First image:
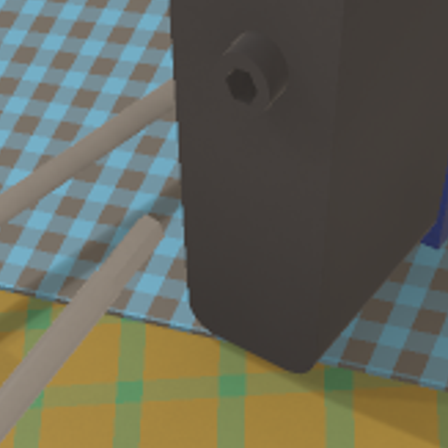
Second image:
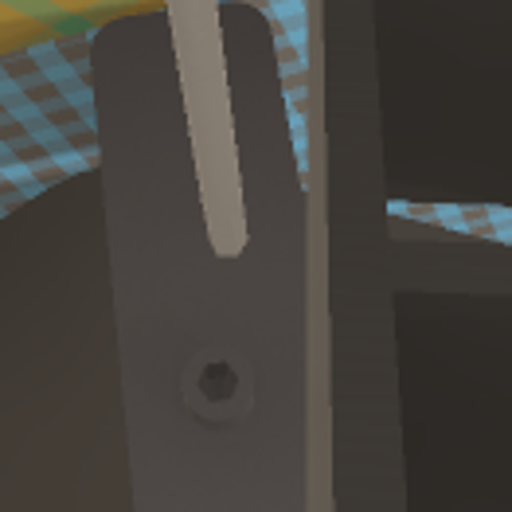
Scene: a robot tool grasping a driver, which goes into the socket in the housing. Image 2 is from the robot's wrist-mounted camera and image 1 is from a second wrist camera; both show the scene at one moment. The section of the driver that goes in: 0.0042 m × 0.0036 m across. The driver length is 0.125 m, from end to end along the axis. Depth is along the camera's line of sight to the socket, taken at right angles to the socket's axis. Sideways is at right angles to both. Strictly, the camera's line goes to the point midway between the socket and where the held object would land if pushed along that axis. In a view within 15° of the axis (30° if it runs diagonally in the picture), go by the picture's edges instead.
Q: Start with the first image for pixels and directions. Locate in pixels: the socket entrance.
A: (241, 86)
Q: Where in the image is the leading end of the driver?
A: (152, 227)
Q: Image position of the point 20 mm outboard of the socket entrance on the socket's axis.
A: (137, 199)
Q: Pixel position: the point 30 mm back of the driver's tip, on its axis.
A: (10, 402)
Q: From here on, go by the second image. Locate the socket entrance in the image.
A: (218, 381)
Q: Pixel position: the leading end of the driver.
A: (228, 240)
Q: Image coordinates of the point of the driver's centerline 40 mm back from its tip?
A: (199, 53)
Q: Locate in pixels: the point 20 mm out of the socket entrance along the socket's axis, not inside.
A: (213, 316)
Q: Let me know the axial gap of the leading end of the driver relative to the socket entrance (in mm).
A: 14.8 mm
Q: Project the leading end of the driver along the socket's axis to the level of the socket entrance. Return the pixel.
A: (231, 291)
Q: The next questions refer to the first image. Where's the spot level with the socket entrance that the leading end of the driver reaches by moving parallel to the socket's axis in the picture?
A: (223, 148)
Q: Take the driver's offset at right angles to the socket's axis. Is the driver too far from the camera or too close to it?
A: Too far from the camera, by 9.5 mm.
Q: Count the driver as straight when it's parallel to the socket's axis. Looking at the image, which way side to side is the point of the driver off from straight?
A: Left
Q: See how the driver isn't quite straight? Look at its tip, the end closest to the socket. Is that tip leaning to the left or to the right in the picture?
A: Left
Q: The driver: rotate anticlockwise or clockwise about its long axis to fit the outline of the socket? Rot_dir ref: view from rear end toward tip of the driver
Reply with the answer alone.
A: Anticlockwise
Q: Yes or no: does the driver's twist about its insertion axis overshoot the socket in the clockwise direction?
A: Yes
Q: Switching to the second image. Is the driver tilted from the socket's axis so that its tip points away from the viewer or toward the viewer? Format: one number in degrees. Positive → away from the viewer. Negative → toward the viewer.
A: -1
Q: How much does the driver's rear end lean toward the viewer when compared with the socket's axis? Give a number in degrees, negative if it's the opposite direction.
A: -1
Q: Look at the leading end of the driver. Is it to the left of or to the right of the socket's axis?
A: Right
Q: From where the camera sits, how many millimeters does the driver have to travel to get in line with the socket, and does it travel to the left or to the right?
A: 2.0 mm, to the left
